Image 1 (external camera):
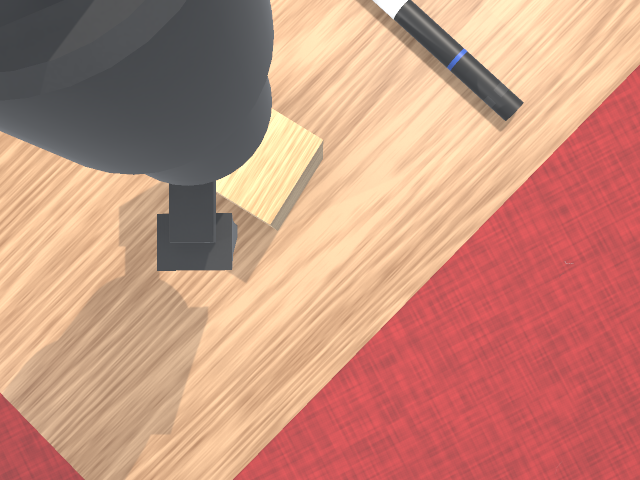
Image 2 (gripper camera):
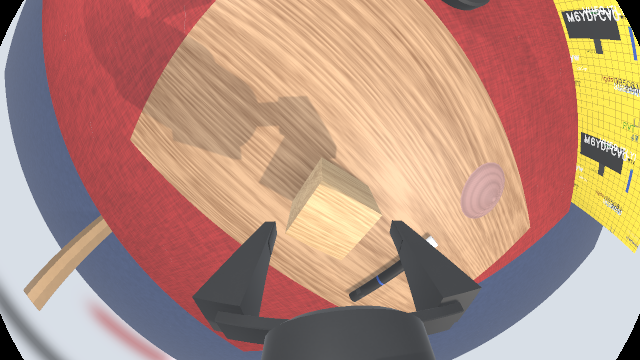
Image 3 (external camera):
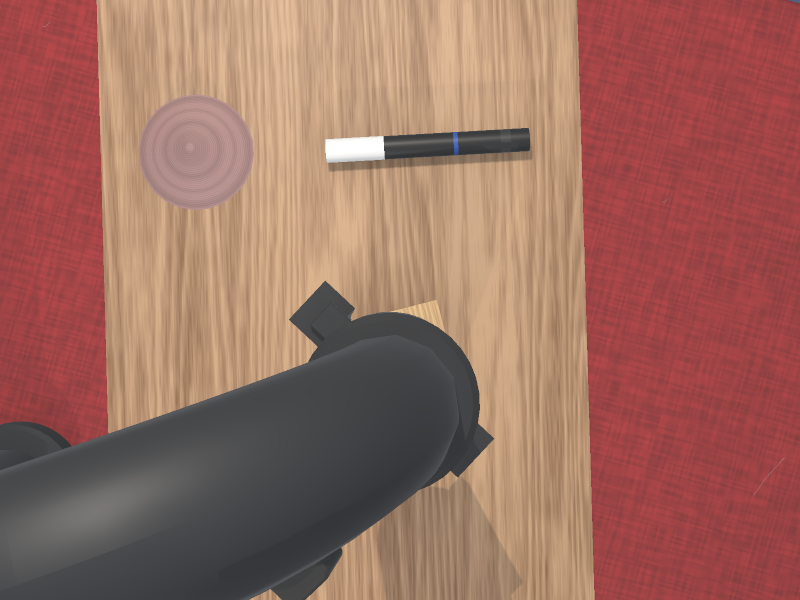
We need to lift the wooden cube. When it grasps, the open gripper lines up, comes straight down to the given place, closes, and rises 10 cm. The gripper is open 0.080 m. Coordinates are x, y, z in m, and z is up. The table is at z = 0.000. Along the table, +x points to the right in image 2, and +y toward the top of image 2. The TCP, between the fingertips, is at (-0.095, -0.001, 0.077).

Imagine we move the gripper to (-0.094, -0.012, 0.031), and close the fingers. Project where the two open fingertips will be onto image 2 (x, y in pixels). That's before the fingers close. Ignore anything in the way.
(286, 208) and (374, 208)

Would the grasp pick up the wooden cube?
Yes

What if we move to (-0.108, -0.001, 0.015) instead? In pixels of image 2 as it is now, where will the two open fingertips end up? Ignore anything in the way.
(274, 189) and (358, 189)

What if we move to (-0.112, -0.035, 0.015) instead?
(273, 219) and (351, 219)

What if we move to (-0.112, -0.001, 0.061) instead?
(258, 214) and (363, 215)
